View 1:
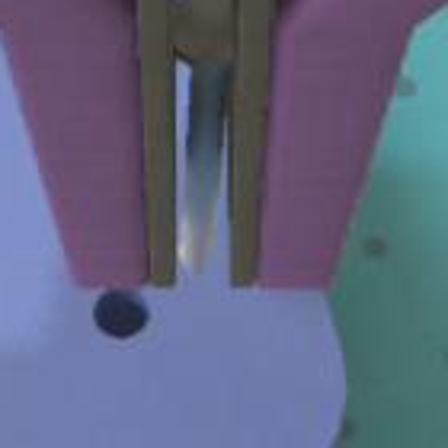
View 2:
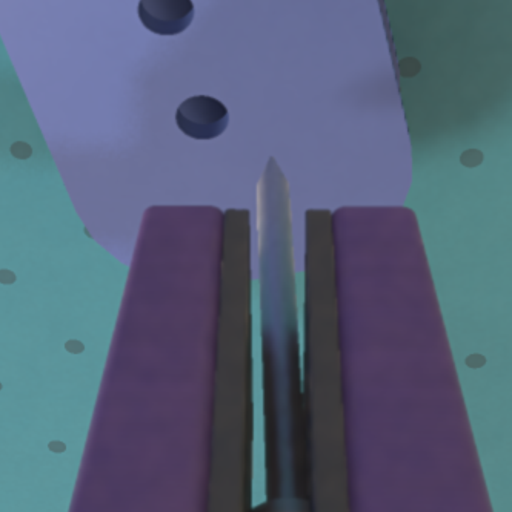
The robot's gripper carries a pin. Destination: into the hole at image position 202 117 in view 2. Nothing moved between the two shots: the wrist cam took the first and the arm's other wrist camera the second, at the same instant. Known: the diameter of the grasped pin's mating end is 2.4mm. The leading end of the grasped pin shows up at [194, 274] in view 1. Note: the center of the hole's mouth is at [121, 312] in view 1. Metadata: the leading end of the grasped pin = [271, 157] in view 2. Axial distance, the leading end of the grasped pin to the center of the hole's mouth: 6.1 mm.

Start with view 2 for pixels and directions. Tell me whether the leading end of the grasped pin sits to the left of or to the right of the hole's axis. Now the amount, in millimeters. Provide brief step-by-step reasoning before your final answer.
Tip at [271, 157], hole at [202, 117]
Gap along the axis ≈ 6.1 mm
Pushed straight in, it lands at [271, 114]
Its miss has a component of 69.4 px right
Scale that way ≈ 12.5 px/mm
Offset = 69.4 / 12.5 = 5.6 mm
Final answer: right, 5.6 mm

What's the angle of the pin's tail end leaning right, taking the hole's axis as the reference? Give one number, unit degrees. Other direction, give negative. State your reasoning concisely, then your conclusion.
Tip at [271, 157]
30 mm back along its center line: [286, 476]
If it were straight, that would be at [269, 467]
The difference has a component of 17.3 px right
At about 17.9 px/mm, that's 17.3 / 17.9 = 1.0 mm
Its tail end leans asin(1.0 / 30) = 2° that way, so its tip points left
Final answer: 2

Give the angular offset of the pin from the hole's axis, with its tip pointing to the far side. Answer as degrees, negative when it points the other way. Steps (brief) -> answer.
If it were straight, the pin would be seen about 36° from end-on
It's seen about 37° from end-on
Its tail end leans 37 - 36 = 1° to the far side, so its tip points to the near side
Final answer: -1

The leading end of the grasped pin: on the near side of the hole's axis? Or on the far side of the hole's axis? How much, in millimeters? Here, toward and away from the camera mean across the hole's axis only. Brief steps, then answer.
View 2: tip at [271, 157], hole at [202, 117]
View 1: tip at [194, 274], hole at [121, 312]
Let g be the gap along the axis, d the offset away from view 2's camera, and s the offset to the right in view 2
s ≈ 5.6 mm
In view 2 it looks 2.6 mm out along the axis: 0.56 g + 0.83 d - 0.04 s = 2.6
In view 1 it looks 2.3 mm out along the axis: 0.41 g - 0.9 d - 0.14 s = 2.3
Solving: g = 6.0 mm, d = -0.7 mm
Final answer: near side, 0.7 mm
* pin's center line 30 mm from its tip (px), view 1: [210, 65]
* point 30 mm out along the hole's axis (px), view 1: [104, 112]
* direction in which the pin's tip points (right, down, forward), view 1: [-0.03, 0.50, 0.87]
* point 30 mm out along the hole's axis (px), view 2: [178, 390]
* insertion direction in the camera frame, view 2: [0.10, -0.58, 0.81]
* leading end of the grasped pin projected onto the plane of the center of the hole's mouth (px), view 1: [194, 308]
